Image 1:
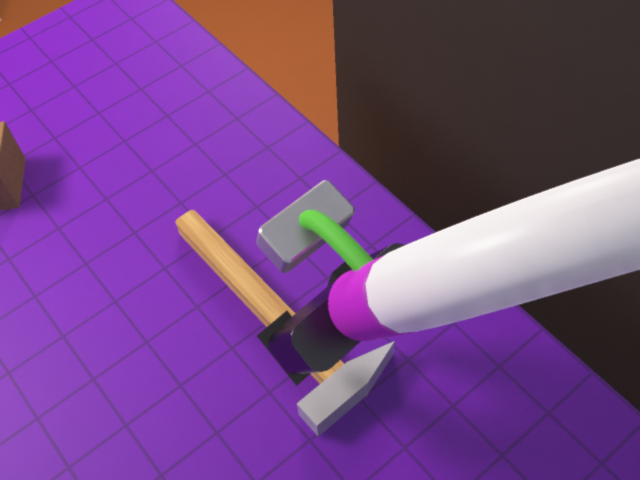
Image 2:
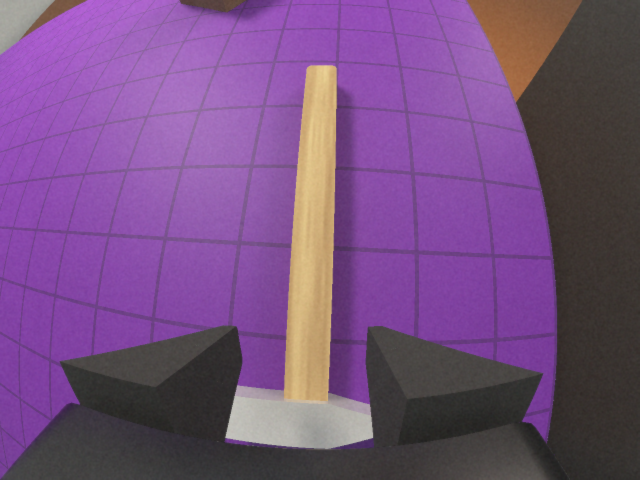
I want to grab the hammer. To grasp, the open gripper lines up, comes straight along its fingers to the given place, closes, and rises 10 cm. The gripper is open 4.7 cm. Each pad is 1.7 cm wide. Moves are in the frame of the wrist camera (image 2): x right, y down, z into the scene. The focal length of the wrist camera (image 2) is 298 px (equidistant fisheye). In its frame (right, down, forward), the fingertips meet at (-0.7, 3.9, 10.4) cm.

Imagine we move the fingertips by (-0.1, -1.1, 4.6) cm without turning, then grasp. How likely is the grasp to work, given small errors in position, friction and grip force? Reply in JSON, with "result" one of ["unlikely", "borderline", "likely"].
{"result": "unlikely"}

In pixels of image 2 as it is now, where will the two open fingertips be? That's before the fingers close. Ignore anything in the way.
(259, 293) and (351, 293)

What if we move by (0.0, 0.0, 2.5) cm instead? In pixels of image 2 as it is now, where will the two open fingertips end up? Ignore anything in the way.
(253, 327) and (358, 327)

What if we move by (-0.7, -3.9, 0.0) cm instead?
(218, 240) and (348, 238)

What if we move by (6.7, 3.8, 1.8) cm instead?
(397, 403) and (485, 390)

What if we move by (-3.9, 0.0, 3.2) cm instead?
(183, 316) and (272, 321)

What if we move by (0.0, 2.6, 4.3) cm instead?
(263, 362) and (352, 363)

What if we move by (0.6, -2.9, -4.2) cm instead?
(211, 286) and (425, 284)

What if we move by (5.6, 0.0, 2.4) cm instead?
(378, 326) and (472, 319)

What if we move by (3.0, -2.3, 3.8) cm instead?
(319, 273) and (414, 271)
